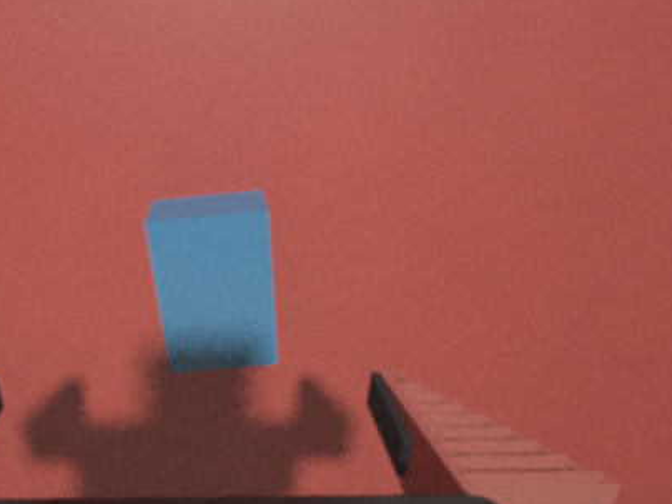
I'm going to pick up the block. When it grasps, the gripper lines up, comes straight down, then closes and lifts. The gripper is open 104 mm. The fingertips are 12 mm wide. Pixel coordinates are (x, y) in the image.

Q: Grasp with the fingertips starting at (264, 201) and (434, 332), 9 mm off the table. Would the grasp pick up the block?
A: No
